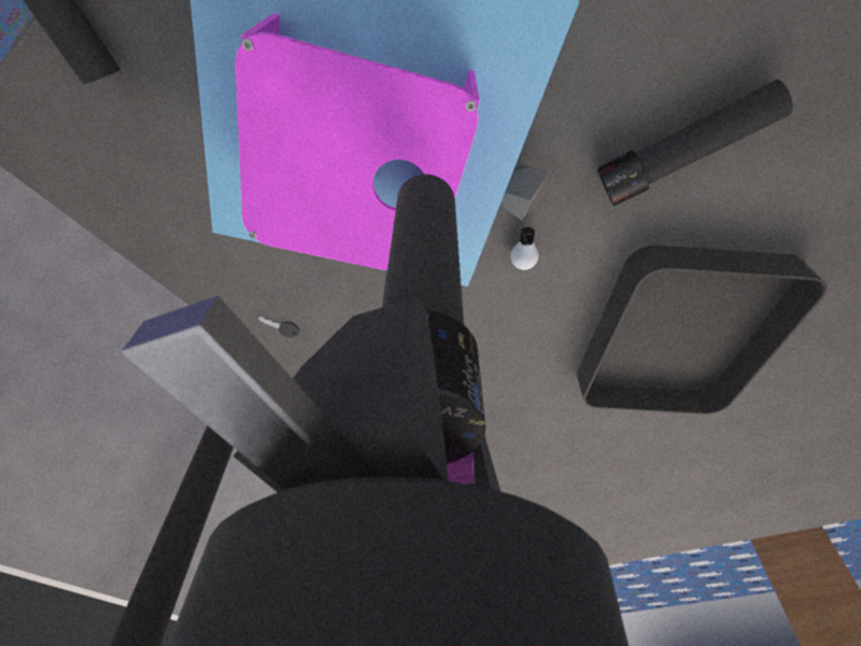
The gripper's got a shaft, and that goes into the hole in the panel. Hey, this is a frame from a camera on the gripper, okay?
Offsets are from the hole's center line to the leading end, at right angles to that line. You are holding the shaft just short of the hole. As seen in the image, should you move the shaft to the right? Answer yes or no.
No
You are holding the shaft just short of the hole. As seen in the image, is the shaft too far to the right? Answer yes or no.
Yes
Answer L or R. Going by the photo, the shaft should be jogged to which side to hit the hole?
L
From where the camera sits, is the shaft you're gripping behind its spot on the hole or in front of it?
In front
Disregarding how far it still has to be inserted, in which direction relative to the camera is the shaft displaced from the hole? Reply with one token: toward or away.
toward
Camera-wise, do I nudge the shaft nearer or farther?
farther
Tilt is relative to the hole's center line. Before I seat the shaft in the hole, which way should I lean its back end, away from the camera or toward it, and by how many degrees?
Away from the camera, by 2 degrees.
